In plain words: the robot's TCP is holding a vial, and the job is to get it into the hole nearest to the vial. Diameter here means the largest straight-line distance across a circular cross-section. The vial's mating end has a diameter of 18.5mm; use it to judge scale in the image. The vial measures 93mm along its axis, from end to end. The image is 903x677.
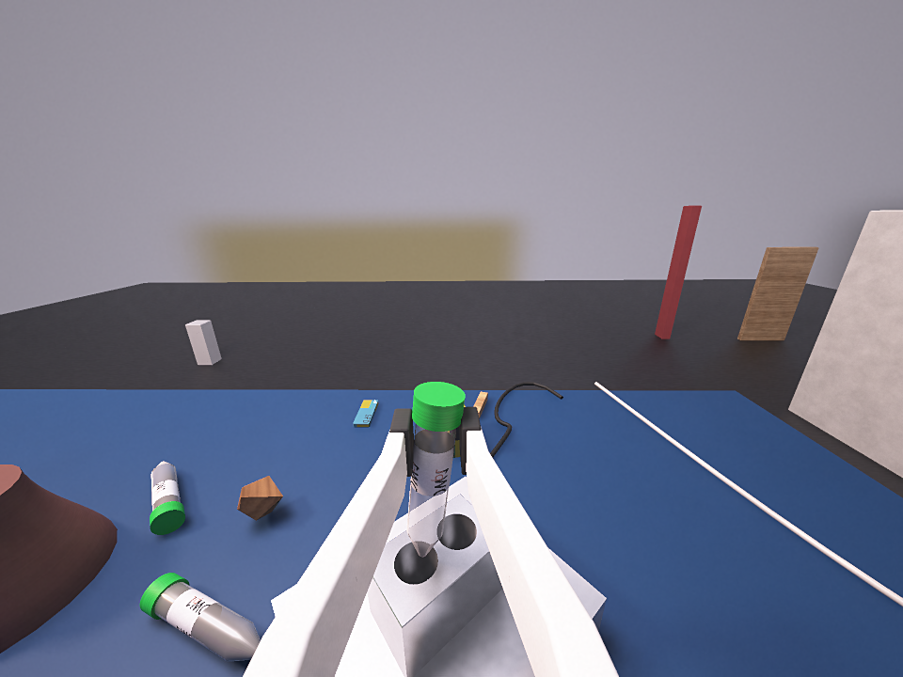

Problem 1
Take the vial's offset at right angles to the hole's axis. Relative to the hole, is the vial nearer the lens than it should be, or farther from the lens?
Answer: Farther
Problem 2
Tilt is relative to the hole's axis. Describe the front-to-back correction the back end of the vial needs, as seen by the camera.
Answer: Leaning toward the camera
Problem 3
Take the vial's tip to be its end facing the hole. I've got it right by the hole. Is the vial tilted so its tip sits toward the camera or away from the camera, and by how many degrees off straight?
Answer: Tip toward the camera, 2°
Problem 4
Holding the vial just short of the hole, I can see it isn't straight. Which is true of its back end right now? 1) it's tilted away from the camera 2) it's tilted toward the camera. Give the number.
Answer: 1
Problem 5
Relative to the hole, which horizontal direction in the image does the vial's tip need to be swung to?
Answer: Right
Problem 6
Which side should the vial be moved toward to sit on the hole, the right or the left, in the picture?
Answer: left
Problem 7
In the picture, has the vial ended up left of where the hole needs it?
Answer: No
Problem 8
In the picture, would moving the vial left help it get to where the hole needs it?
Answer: Yes
